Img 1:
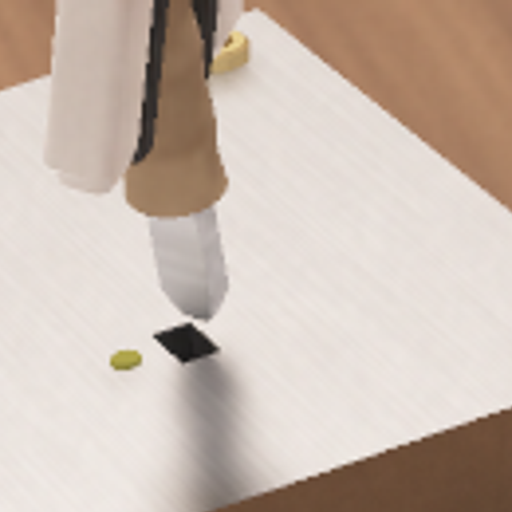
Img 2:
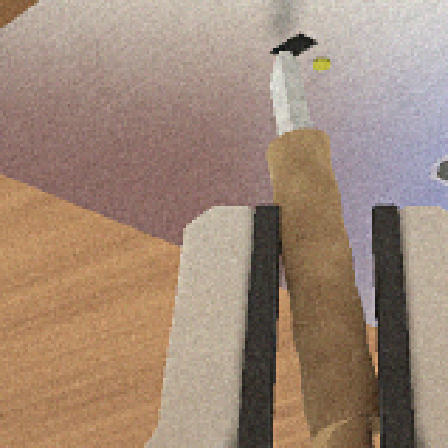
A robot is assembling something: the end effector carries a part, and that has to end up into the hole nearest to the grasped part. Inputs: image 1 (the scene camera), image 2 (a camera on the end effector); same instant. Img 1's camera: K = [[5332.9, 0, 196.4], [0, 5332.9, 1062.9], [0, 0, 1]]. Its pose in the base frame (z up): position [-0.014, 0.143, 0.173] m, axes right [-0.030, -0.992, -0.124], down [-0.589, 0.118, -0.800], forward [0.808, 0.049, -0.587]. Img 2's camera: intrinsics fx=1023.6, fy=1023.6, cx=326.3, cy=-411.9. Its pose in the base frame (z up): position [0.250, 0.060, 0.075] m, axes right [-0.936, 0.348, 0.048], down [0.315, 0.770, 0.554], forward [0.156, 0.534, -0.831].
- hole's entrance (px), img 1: [186, 342]
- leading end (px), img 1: [200, 314]
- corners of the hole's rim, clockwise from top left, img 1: [153, 334], [189, 322], [219, 350], [182, 362]
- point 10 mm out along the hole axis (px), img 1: [166, 201]
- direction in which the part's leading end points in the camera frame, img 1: [0.15, 0.70, 0.70]
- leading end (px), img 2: [281, 55]
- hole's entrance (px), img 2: [293, 47]
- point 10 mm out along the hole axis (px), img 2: [296, 141]
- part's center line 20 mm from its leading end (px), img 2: [317, 259]
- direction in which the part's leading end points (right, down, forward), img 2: [-0.20, -0.53, 0.83]
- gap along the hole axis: 1.3 mm
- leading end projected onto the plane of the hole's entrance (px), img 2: [281, 44]
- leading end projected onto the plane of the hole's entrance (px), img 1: [202, 333]
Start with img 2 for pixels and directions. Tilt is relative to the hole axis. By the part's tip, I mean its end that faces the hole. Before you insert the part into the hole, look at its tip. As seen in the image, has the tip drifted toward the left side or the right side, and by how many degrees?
The left side, 8 degrees
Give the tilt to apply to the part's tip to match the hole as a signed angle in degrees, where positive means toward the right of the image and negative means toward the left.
+8°
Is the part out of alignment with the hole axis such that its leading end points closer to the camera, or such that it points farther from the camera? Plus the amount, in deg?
1° farther
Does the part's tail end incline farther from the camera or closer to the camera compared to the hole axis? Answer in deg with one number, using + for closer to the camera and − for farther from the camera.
1
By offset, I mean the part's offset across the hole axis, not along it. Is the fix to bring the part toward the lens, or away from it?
Away from the lens, 0.7 mm.
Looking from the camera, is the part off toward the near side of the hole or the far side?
Near side
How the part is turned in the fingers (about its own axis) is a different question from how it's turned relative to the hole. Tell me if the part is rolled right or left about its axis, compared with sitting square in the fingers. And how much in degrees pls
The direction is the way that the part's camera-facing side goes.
17° right
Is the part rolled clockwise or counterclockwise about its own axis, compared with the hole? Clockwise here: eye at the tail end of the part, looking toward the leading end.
counterclockwise
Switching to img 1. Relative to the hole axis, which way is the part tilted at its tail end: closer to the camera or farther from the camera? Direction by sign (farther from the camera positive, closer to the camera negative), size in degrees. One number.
-8
